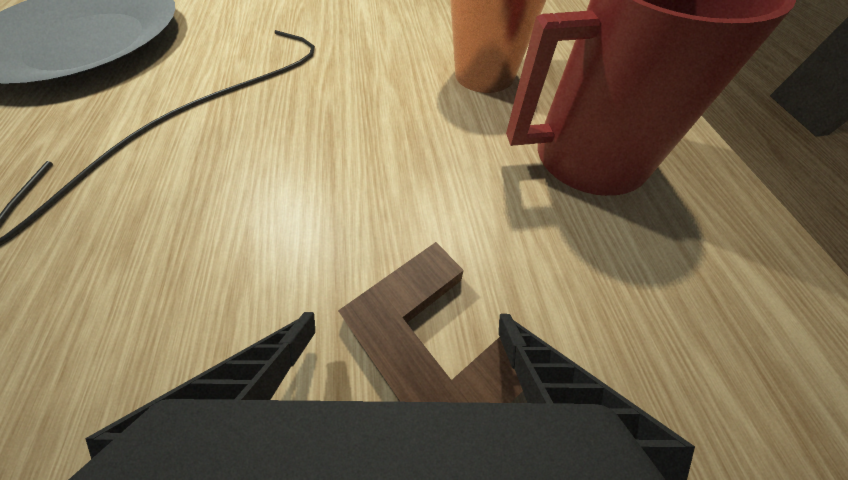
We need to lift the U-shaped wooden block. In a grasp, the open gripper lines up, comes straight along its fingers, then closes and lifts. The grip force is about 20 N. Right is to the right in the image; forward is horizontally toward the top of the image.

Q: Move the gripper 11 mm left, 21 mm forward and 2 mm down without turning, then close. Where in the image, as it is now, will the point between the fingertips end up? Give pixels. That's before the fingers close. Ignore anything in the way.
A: (387, 284)

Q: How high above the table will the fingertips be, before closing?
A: 16 mm

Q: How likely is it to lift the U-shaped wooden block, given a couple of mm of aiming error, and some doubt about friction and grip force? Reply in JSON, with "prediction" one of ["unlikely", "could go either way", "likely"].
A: {"prediction": "unlikely"}
